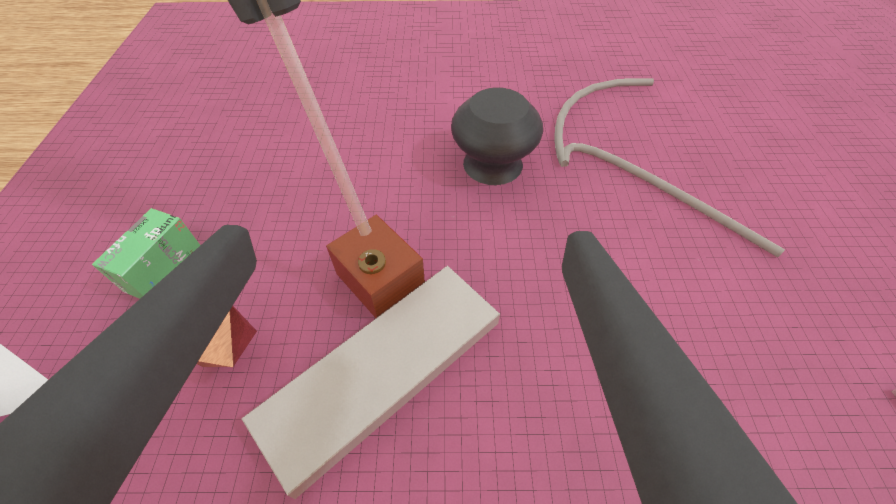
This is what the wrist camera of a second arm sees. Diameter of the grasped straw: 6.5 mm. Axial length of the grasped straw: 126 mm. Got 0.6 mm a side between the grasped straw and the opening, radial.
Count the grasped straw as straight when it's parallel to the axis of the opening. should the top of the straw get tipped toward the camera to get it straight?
yes
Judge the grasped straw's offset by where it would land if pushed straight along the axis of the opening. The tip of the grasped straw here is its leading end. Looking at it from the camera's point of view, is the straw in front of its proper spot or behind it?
behind
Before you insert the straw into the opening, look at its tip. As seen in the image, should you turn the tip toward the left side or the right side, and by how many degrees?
The left side, 8 degrees
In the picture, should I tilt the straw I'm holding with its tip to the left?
Yes
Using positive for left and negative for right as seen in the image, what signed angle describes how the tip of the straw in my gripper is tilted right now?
-8°
